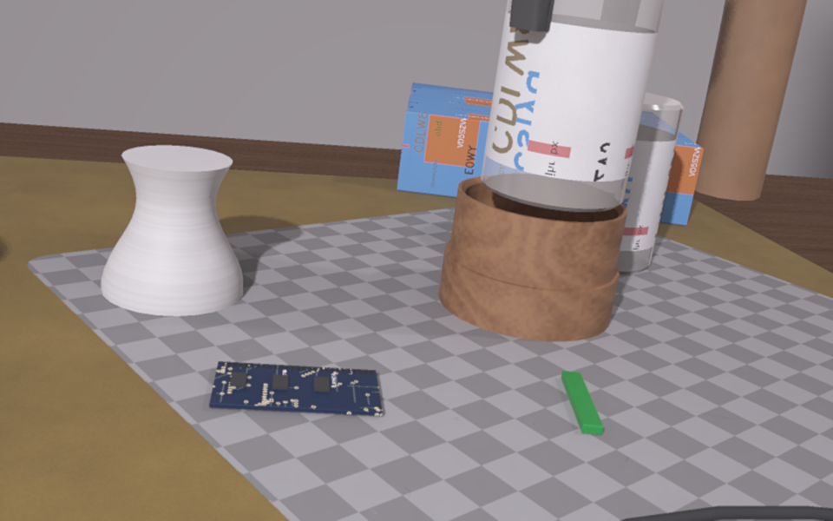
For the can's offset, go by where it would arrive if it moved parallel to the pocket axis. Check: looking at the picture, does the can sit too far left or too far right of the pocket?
Too far right

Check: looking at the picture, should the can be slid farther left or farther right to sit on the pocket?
Farther left

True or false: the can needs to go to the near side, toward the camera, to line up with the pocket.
False

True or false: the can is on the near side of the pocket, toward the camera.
True
